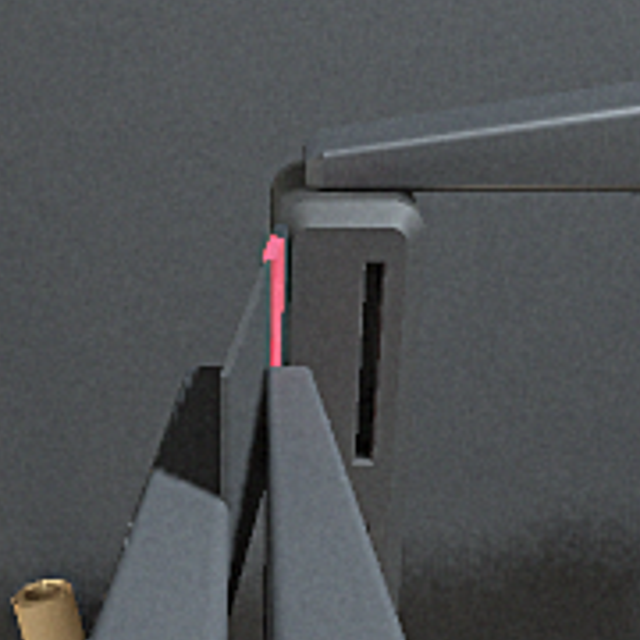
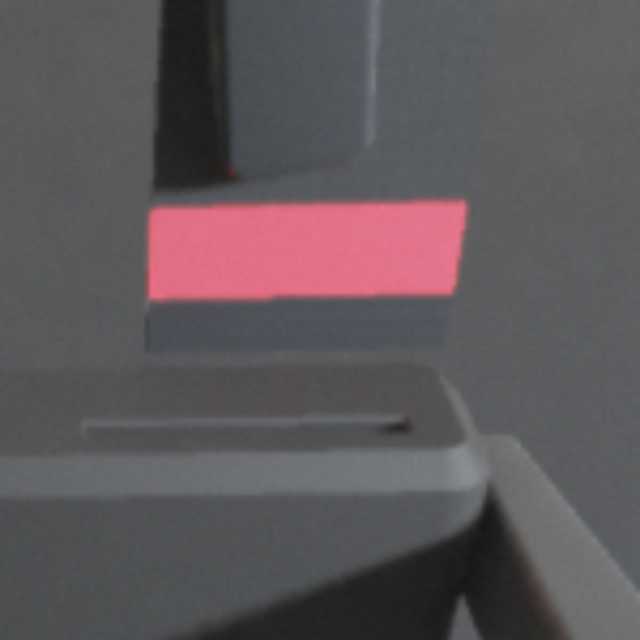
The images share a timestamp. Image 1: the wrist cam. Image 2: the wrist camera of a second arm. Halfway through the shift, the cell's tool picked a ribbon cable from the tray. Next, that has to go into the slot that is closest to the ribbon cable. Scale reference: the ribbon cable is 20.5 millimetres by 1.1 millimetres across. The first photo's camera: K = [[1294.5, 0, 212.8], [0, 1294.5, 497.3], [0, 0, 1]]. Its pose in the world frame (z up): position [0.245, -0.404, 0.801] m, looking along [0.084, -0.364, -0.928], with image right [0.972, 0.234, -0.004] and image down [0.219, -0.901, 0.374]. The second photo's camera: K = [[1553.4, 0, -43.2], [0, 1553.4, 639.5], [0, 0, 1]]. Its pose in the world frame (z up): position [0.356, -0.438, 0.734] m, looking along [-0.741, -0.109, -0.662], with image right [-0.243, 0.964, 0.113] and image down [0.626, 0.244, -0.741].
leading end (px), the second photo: x=293, y=347
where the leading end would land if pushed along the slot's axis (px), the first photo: x=280, y=324
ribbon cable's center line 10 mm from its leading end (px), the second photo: x=307, y=204
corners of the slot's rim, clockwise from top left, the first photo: x=365, y=263, x=382, y=263, x=370, y=461, x=355, y=461
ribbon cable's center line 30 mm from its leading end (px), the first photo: x=233, y=478
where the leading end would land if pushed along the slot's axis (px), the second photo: x=292, y=358
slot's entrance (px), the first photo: x=368, y=366
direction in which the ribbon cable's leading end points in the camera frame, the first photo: [0.16, -0.49, 0.86]
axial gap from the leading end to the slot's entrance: 0.8 mm
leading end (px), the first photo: x=280, y=327
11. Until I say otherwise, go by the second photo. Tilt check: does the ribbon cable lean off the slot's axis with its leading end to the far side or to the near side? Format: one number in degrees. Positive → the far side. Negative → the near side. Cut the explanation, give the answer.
-8
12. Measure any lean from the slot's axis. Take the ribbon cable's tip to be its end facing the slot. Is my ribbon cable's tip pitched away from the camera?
No.
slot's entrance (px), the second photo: x=246, y=426
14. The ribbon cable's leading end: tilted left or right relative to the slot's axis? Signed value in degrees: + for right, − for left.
+2
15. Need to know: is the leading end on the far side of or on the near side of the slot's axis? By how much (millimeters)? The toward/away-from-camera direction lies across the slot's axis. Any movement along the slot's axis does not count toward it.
far side, 9.4 mm
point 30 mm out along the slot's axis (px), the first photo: x=398, y=524
